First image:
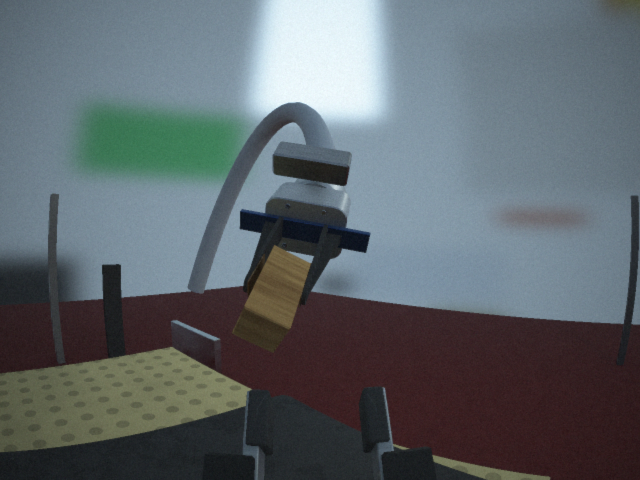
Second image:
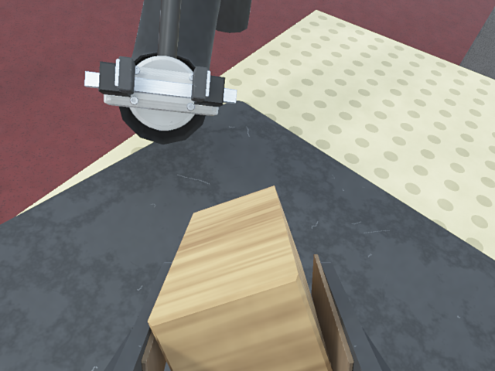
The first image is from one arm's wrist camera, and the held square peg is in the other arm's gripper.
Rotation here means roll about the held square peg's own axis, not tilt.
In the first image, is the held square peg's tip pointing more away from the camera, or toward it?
Toward
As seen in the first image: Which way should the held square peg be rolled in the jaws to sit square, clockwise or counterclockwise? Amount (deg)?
Counterclockwise, 19°
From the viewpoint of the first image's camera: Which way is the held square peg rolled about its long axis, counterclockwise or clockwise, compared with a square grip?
Clockwise
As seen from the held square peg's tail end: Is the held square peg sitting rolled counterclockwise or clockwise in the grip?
Counterclockwise
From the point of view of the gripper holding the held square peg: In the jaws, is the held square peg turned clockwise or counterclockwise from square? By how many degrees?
Counterclockwise, 19°
